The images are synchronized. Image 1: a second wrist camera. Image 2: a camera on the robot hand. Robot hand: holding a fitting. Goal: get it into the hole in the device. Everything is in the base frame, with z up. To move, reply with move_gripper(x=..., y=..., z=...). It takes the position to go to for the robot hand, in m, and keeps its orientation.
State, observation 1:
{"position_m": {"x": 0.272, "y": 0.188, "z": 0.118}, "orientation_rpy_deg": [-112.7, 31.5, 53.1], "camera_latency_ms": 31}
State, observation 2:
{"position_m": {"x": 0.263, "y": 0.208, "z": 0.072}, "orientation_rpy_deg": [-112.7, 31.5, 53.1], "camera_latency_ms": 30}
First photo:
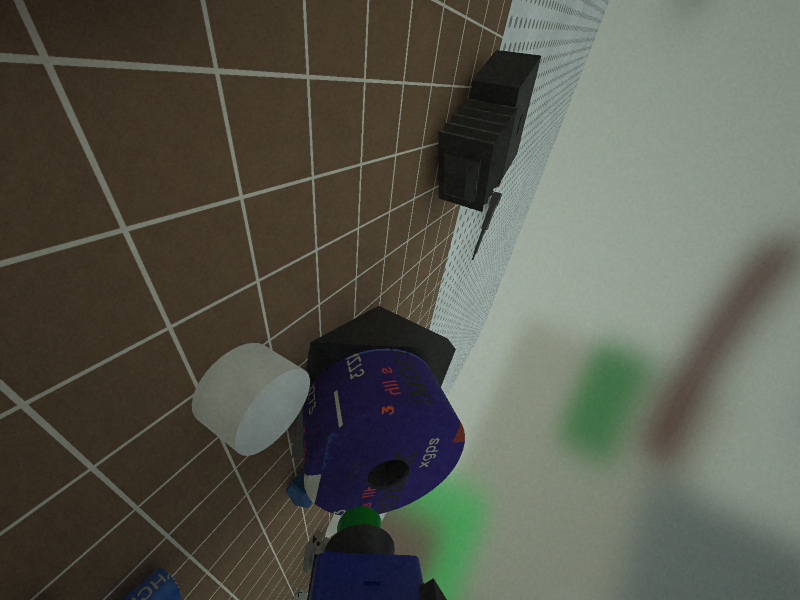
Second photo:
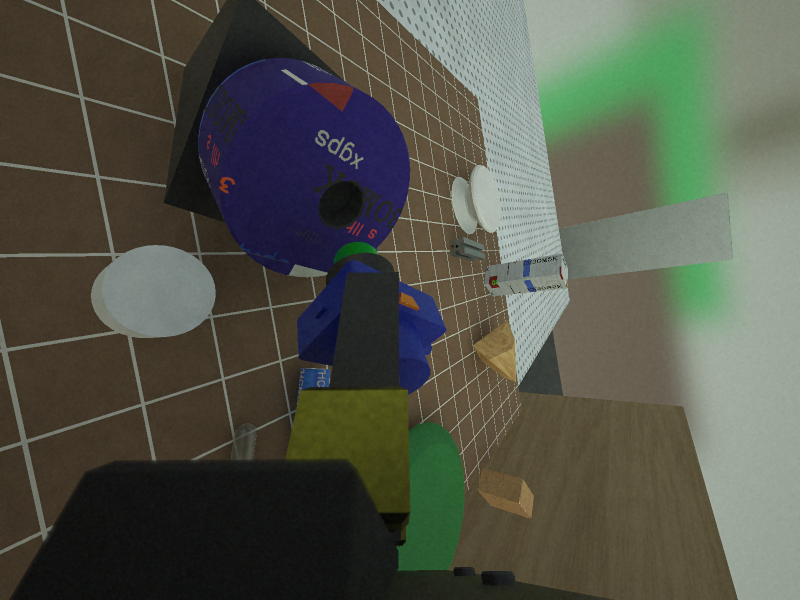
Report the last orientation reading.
[-112.7, 31.5, 53.1]
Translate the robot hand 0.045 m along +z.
move_gripper(x=0.263, y=0.208, z=0.117)
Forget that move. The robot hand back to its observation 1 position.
move_gripper(x=0.272, y=0.188, z=0.118)
